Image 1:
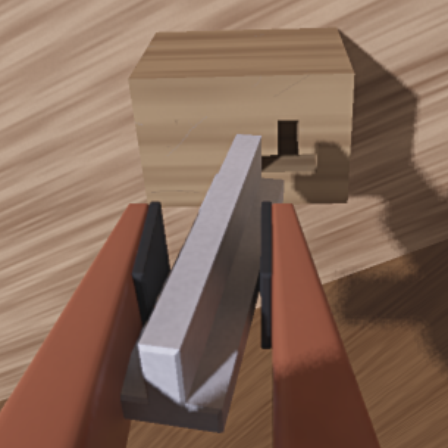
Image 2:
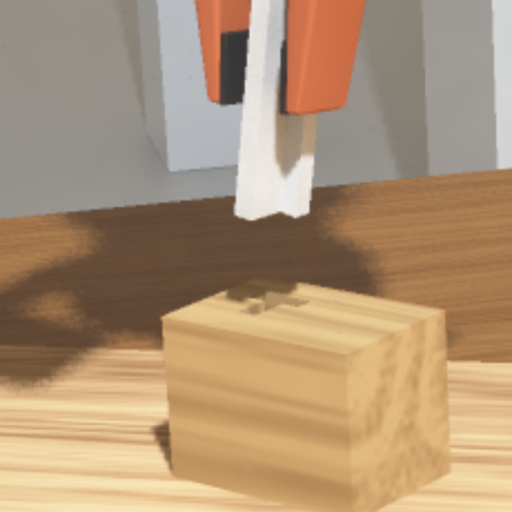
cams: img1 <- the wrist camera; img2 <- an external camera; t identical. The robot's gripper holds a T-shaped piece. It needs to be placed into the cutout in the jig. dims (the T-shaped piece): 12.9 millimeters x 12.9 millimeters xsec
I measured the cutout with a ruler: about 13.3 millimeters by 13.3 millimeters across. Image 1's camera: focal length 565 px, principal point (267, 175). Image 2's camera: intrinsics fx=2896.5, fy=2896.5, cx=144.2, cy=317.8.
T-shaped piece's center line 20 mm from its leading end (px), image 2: (271, 118)
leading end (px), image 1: (250, 165)
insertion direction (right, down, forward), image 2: [0.07, 0.95, 0.30]
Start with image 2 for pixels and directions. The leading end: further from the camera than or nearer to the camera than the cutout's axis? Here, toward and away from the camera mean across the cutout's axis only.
nearer
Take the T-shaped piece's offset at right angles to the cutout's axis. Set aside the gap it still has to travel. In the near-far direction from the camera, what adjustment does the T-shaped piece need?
Move it farther from the camera.
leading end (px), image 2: (263, 212)
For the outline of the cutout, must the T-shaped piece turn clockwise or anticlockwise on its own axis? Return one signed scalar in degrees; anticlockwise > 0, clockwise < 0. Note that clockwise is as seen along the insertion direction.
1
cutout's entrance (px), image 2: (266, 305)
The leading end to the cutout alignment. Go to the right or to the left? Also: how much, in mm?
0.5 mm left
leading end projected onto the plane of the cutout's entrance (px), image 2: (270, 321)
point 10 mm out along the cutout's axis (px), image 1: (289, 168)
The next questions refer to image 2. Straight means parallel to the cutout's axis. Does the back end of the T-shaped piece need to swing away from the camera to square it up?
Yes
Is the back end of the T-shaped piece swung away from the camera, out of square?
No
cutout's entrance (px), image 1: (288, 146)
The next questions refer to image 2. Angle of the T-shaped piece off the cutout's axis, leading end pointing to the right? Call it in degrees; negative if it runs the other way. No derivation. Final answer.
-8
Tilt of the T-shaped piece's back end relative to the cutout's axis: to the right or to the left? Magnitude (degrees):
8° right
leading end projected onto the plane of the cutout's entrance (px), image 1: (253, 113)
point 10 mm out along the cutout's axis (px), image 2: (264, 259)
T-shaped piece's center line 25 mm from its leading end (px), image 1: (218, 248)
